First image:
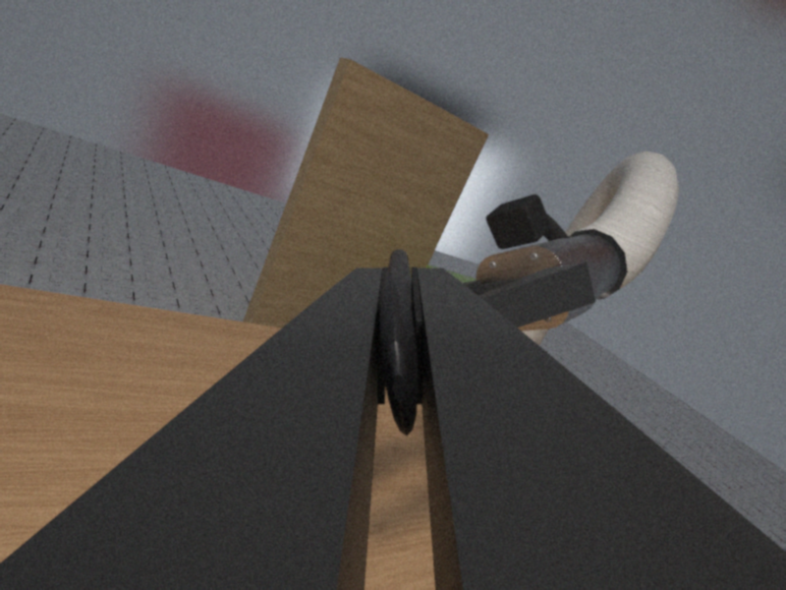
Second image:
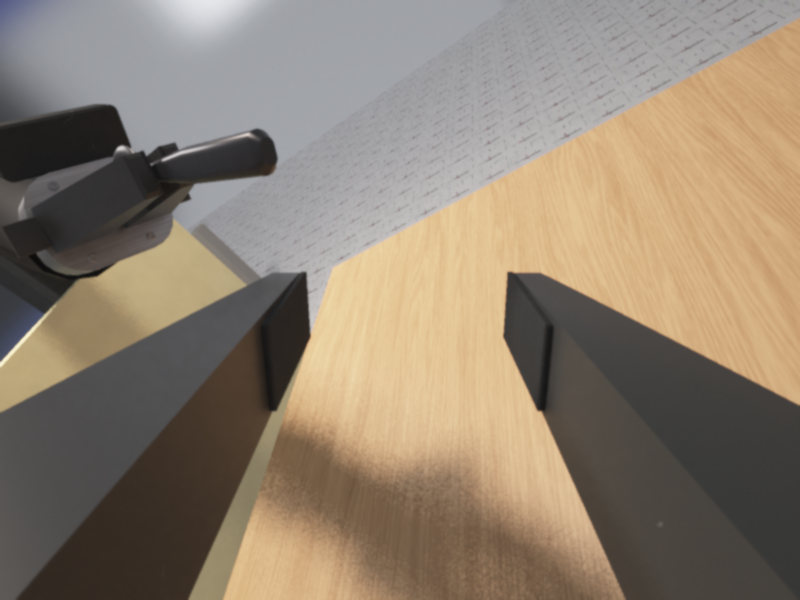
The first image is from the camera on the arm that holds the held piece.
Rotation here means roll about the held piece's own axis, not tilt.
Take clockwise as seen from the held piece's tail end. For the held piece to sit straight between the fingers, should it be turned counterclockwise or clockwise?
clockwise
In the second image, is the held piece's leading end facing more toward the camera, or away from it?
toward
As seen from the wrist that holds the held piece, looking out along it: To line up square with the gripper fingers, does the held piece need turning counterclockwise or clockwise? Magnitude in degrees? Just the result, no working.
clockwise, 6 degrees
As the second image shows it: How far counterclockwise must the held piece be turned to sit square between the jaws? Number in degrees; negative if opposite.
6
